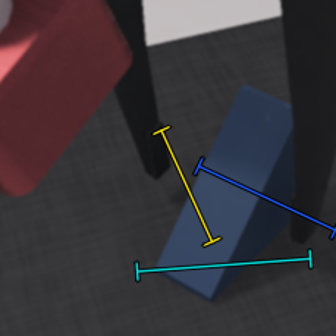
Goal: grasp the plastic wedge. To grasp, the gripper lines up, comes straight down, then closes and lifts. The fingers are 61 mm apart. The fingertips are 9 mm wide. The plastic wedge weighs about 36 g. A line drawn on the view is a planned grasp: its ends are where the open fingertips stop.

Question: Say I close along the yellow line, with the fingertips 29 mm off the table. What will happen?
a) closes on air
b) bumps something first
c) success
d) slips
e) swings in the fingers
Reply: a
